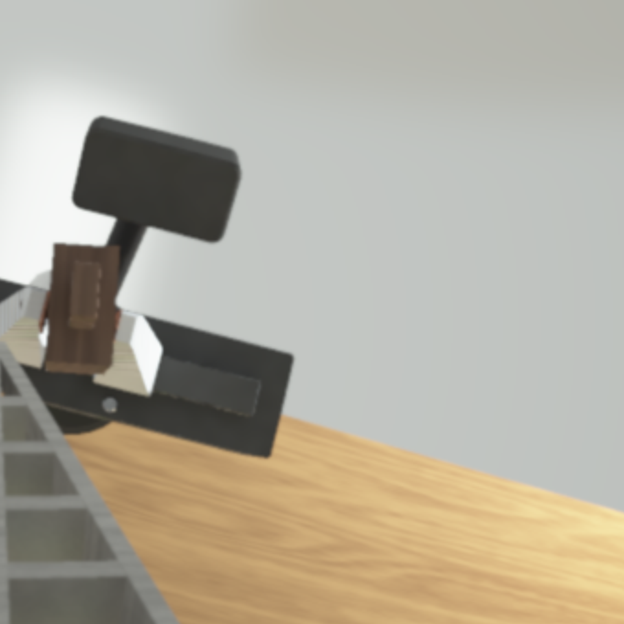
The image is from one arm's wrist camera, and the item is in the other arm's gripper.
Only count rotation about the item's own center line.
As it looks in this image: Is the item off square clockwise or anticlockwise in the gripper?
Anticlockwise
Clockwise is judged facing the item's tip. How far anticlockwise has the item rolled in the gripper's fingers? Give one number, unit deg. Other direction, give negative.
10.5
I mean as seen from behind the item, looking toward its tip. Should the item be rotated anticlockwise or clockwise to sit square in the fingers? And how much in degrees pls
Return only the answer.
Anticlockwise, 10.5 degrees
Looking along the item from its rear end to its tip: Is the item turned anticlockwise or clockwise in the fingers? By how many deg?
Clockwise, 10.5 degrees
